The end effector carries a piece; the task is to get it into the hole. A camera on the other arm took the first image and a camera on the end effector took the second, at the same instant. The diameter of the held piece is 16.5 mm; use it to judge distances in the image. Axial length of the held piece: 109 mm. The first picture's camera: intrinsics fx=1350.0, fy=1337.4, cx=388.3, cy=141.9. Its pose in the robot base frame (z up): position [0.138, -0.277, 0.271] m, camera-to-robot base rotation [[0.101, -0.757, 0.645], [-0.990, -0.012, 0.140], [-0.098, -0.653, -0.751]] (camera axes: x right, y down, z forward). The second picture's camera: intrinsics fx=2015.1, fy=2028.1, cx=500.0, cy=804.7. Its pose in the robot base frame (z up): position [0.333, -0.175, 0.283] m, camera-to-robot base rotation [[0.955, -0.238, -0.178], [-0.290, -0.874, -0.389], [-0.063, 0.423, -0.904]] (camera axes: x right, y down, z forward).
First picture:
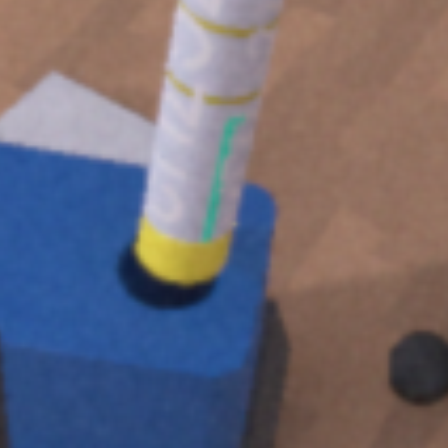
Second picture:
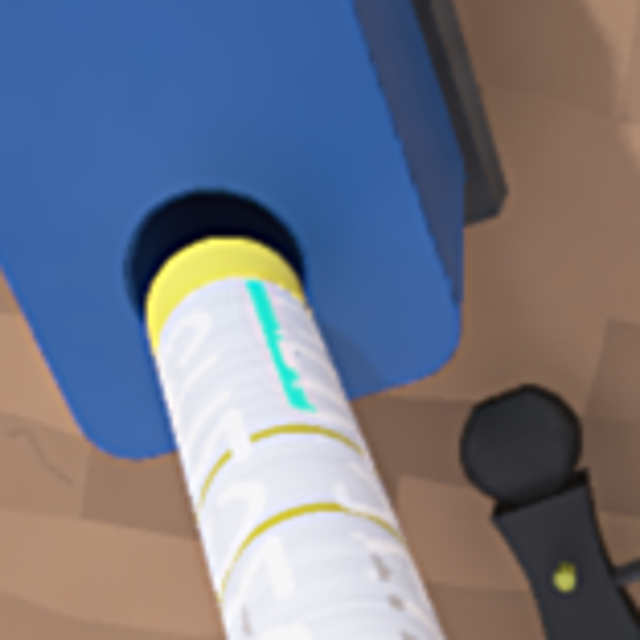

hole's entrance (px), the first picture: (170, 266)
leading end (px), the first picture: (181, 254)
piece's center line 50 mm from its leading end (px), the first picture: (223, 36)
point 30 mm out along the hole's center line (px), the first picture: (173, 169)
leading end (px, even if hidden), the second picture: (225, 310)
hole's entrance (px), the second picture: (218, 279)
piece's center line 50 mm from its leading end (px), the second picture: (306, 554)
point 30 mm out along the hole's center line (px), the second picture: (185, 412)
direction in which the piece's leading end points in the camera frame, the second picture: [-0.24, -0.60, 0.76]
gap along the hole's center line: 4 mm
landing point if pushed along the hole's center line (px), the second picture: (228, 294)
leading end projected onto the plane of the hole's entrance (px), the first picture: (181, 266)
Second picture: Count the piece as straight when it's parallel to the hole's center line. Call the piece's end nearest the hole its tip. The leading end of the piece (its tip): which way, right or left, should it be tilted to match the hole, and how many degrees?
Right, 13.1°
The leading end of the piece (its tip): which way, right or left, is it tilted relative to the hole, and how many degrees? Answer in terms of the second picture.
Left, 13.1°
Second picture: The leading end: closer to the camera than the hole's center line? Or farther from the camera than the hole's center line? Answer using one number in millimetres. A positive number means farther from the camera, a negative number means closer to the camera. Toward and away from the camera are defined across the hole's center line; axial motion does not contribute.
1
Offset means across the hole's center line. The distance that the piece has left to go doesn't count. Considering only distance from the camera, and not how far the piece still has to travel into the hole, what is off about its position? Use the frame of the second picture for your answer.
It is too far from the camera
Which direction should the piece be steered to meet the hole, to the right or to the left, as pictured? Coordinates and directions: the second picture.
It should be steered to the left.
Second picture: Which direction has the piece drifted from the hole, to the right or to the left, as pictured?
It has drifted to the right.
